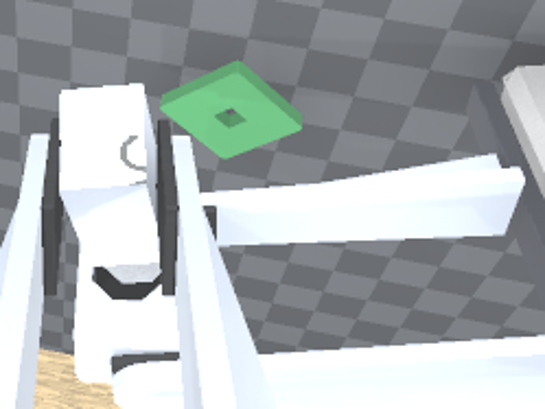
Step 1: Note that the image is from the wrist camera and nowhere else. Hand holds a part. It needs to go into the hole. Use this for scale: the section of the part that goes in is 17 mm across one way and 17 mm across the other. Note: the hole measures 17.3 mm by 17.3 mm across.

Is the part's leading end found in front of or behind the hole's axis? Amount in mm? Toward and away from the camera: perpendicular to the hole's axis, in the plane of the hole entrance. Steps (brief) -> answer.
Tip at (136, 248), hole at (127, 268)
Gap along the axis ≈ 19.4 mm
Pushed straight in, it lands at (135, 292)
Its miss has a component of 23.5 px toward the viewer
Scale that way ≈ 3.52 px/mm
Offset = 23.5 / 3.52 = 6.7 mm
Final answer: In front, 6.7 mm
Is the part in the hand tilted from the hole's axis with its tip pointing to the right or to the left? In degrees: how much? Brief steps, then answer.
Tip at (136, 248)
50 mm back along its center line: (105, 148)
If it were straight, that would be at (143, 108)
The difference has a component of 35.4 px to the left
At about 5.1 px/mm, that's 35.4 / 5.1 = 6.9 mm
Its back end leans asin(6.9 / 50) = 8° that way, so its tip points to the right
Final answer: Right, 8 deg
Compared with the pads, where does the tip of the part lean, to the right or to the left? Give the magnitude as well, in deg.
Right, 8 deg
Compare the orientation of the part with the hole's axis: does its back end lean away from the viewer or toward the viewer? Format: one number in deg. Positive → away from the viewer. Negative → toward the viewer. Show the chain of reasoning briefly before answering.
Tip at (136, 248)
50 mm back along its center line: (105, 148)
If it were straight, that would be at (143, 108)
The difference has a component of 36.8 px toward the viewer
At about 3.93 px/mm, that's 36.8 / 3.93 = 9.4 mm
Its back end leans asin(9.4 / 50) = 11° that way, so its tip points away from the viewer
Final answer: -11
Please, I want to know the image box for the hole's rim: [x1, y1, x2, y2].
[93, 239, 161, 299]
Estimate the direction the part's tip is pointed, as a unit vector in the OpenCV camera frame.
[0.14, 0.59, 0.80]
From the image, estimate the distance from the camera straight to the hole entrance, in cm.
24.7 cm
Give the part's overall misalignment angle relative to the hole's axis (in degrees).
13 deg
